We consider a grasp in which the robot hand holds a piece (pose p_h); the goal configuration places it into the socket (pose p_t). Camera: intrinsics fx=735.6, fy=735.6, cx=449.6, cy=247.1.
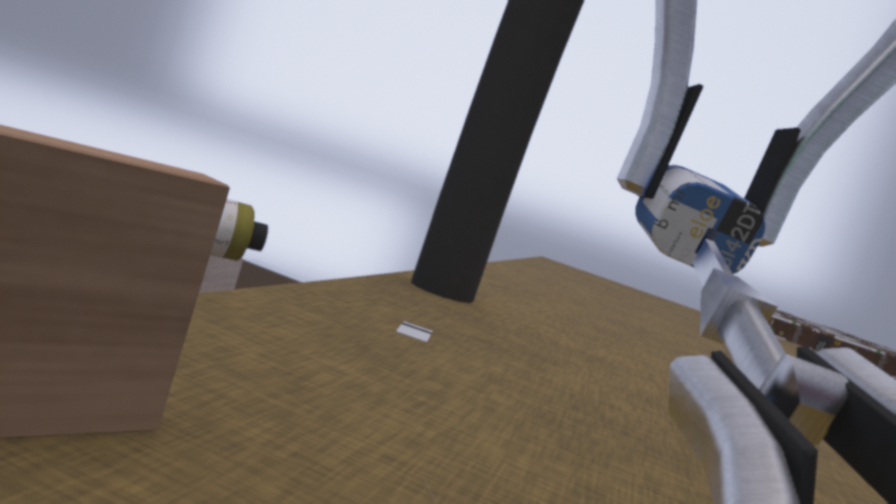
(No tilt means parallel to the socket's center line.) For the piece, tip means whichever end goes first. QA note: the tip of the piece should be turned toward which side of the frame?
Left
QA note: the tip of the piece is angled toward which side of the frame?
Right
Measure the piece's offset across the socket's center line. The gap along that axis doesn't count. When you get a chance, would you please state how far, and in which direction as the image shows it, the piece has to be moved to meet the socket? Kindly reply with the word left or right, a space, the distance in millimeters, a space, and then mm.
right 6 mm
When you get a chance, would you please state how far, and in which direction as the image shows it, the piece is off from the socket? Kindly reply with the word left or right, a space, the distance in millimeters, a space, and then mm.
left 6 mm
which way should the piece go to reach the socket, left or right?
right
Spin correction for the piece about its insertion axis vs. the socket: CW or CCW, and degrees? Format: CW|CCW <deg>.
CW 4
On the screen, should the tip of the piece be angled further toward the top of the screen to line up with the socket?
No
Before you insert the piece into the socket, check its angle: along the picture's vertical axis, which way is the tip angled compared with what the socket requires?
Up
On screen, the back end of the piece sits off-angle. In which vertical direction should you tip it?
Up
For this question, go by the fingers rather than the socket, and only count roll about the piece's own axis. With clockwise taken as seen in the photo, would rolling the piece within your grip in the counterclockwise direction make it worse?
No
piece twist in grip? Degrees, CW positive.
+22°
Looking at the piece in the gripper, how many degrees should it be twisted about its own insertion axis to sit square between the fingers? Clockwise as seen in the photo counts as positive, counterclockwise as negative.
-22°
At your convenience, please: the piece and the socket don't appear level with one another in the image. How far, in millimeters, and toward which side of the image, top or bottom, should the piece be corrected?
Toward the bottom, 3 mm
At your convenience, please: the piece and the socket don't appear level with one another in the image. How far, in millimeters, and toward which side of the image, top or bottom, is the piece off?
Toward the top, 3 mm
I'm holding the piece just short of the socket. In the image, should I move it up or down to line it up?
down
